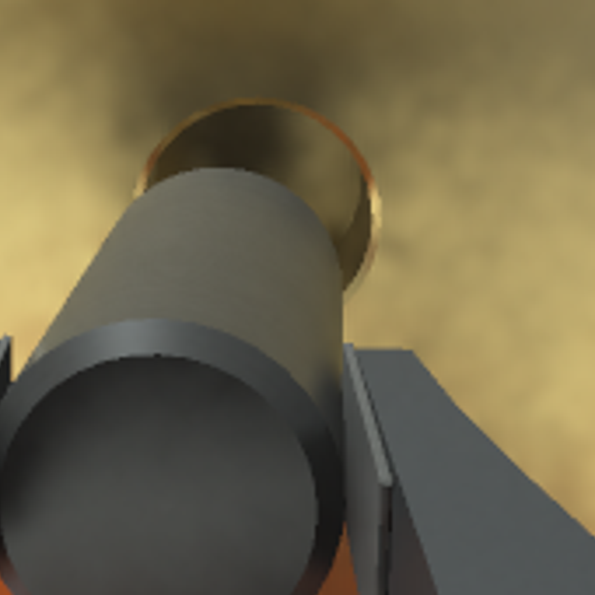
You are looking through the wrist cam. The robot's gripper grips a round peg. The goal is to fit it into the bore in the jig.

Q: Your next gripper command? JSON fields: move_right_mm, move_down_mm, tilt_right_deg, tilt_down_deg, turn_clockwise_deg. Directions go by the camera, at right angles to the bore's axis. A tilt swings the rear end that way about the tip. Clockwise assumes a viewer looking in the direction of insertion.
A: {"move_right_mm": 3.7, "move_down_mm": -4.2, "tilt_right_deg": 2, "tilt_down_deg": 0, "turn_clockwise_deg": 0}
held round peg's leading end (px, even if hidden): (220, 283)
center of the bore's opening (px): (255, 220)
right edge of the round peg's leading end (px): (323, 285)
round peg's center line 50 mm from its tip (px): (179, 426)
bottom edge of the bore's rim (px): (254, 333)
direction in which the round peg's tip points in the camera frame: [0.09, -0.18, 0.98]

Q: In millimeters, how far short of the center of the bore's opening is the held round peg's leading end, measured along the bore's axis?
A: Unclear from nearly end-on: roughly 6 to 27 mm. A side view would help.
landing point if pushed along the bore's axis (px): (224, 255)
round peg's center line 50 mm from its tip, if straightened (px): (202, 427)
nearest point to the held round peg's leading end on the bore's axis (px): (254, 246)
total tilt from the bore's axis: 2.1 deg
